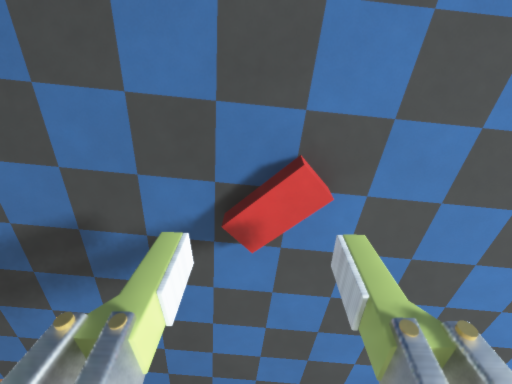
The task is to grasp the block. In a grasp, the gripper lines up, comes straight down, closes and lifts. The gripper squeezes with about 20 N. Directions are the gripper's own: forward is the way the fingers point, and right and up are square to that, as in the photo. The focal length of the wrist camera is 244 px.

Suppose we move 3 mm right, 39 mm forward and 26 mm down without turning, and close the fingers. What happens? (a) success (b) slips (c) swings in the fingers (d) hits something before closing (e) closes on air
b

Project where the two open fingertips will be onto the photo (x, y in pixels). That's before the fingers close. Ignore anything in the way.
(217, 238) and (317, 239)
